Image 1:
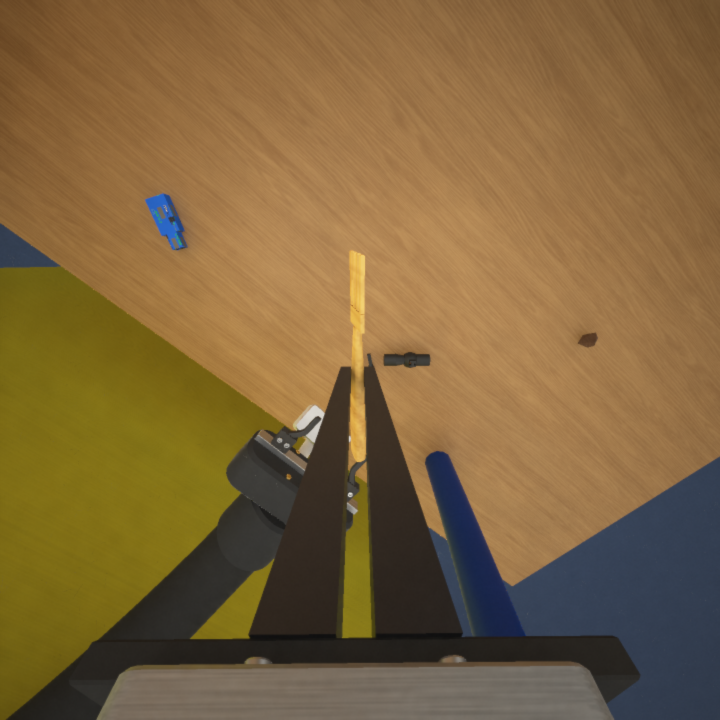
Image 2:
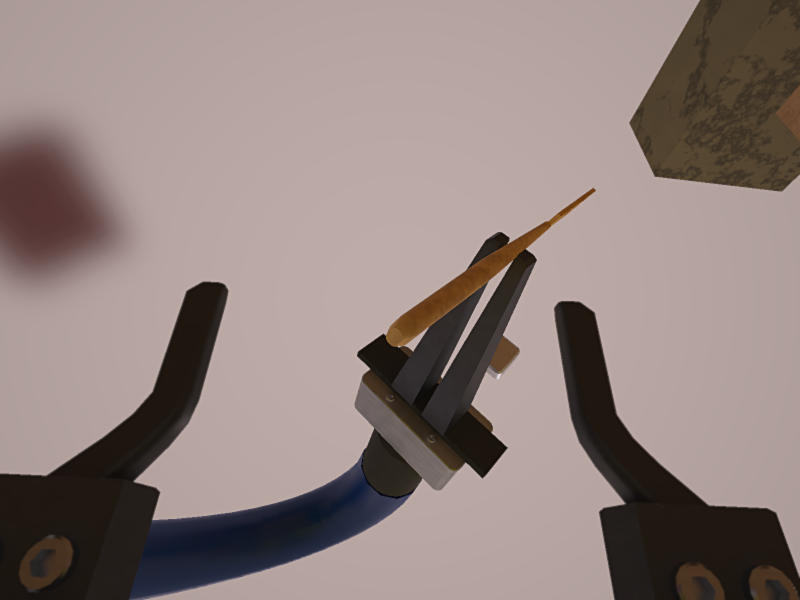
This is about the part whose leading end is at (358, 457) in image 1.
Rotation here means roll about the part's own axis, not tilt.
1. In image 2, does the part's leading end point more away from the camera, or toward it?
Toward

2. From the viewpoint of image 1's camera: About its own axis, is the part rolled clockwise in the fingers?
No

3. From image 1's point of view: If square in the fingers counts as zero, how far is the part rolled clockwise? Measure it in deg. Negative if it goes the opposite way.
-17
